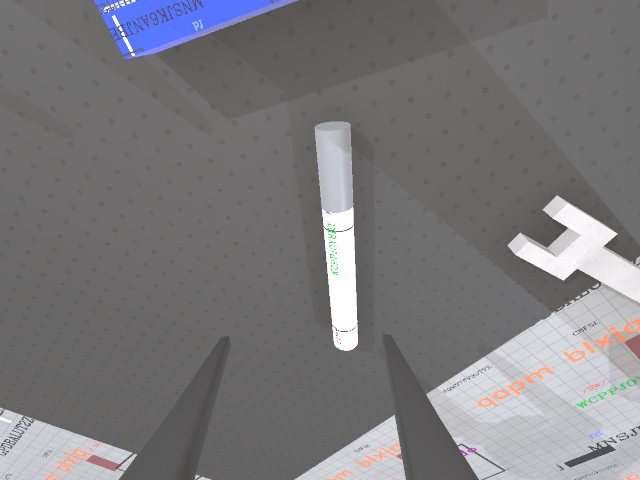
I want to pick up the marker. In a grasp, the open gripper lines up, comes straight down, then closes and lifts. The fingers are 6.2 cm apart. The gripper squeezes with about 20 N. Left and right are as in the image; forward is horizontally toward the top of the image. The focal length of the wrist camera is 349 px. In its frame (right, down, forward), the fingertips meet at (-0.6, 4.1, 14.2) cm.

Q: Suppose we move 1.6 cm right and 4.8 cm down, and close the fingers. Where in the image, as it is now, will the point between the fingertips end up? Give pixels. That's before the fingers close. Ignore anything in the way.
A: (341, 268)

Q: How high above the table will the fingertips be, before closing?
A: 2.2 cm

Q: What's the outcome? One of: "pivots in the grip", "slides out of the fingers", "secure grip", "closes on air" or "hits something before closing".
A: closes on air

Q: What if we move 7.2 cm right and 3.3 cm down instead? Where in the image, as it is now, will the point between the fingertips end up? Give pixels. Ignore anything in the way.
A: (456, 287)

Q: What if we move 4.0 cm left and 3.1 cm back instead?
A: (218, 385)

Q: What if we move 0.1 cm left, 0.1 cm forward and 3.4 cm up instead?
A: (299, 420)

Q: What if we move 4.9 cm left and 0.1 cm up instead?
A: (186, 340)

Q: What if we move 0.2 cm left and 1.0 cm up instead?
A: (299, 359)

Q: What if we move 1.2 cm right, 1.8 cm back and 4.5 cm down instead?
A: (333, 298)

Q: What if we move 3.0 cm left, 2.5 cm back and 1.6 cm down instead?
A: (245, 349)
